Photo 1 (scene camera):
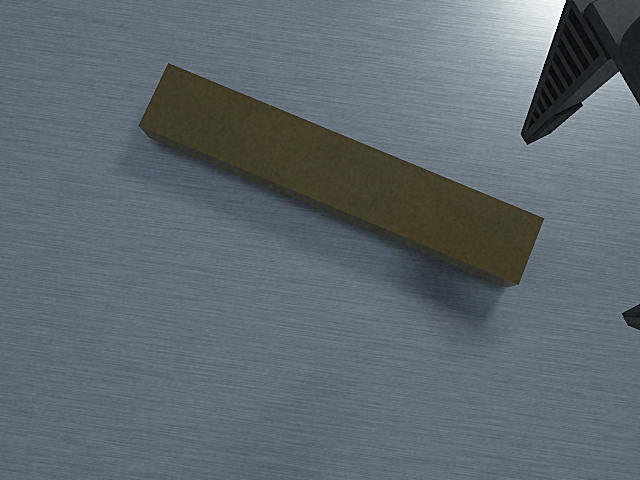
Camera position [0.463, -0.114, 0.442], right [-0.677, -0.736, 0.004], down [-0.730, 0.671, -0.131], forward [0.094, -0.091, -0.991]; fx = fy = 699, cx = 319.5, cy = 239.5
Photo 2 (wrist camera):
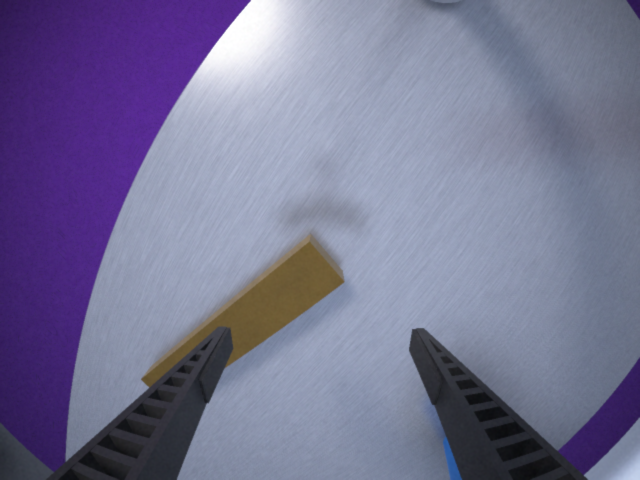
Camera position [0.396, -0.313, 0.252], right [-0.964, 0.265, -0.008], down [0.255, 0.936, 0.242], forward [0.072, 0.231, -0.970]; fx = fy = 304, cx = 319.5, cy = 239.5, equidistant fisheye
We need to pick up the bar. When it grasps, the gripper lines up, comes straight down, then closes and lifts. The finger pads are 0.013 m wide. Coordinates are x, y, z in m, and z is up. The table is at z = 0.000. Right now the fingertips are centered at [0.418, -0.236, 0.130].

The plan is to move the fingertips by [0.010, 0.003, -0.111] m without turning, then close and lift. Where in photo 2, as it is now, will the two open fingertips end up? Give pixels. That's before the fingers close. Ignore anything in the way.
[259, 270] and [363, 272]

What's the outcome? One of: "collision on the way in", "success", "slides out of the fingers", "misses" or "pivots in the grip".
slides out of the fingers
